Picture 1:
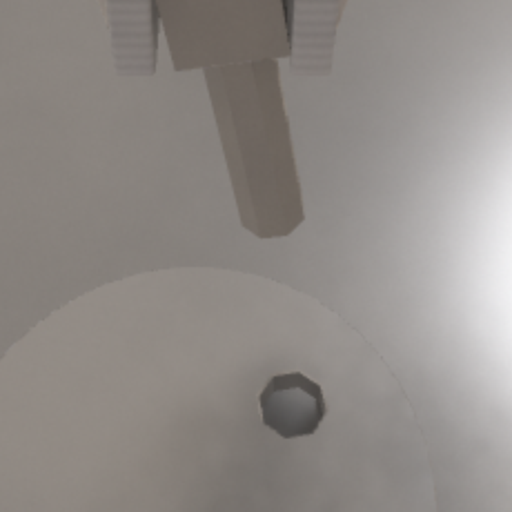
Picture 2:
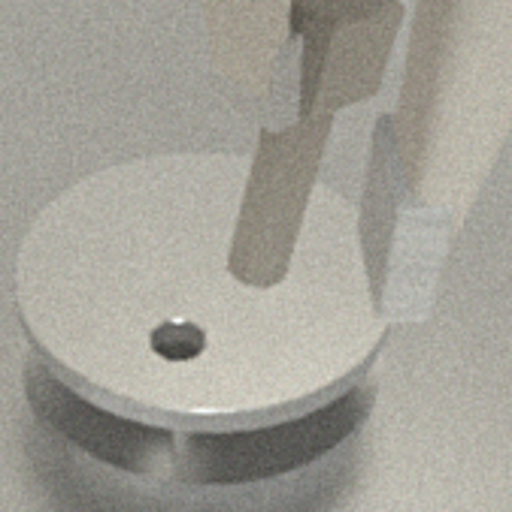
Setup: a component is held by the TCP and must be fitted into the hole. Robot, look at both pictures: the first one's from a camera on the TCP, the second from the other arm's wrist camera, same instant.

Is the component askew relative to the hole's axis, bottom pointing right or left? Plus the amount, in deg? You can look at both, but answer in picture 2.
8 degrees left
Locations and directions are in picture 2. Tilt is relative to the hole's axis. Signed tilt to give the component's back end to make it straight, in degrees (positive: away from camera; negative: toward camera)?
-2°
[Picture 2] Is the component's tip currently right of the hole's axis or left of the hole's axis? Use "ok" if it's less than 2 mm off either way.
Right
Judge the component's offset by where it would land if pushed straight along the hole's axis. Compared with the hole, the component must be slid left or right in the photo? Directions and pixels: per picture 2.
Left
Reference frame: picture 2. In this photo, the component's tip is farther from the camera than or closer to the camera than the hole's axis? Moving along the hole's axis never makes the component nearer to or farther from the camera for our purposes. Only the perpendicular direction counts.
Closer
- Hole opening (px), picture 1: (292, 402)
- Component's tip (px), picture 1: (272, 213)
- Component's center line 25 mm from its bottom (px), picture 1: (253, 125)
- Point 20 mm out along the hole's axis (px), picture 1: (292, 355)
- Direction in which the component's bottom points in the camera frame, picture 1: [0.17, 0.78, 0.60]
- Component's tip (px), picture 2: (255, 268)
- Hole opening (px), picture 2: (178, 339)
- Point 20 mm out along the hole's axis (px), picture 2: (180, 281)
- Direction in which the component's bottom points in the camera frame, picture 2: [-0.14, 0.75, 0.64]
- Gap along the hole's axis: 38 mm
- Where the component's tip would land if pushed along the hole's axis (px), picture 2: (244, 383)
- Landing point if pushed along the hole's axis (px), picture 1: (274, 312)
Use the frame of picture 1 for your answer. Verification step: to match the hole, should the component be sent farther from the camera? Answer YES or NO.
NO
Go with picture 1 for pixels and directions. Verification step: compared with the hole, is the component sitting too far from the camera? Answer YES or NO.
YES
